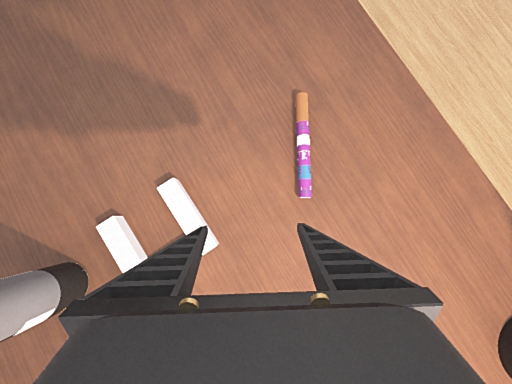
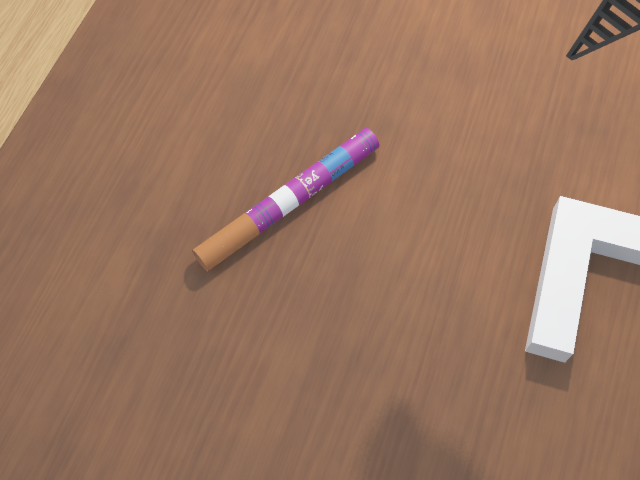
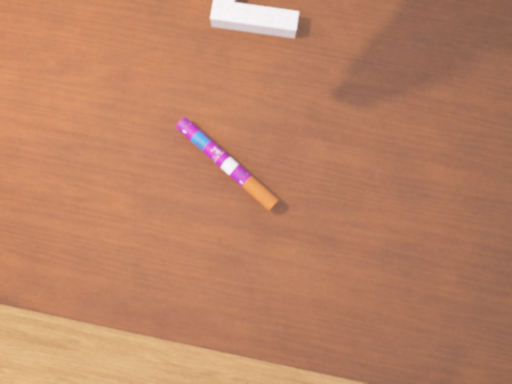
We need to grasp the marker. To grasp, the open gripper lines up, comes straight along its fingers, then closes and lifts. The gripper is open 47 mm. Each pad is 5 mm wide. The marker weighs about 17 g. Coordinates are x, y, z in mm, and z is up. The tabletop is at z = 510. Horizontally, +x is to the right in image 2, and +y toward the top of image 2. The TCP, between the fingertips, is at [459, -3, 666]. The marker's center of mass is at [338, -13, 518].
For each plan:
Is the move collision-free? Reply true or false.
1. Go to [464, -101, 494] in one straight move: false
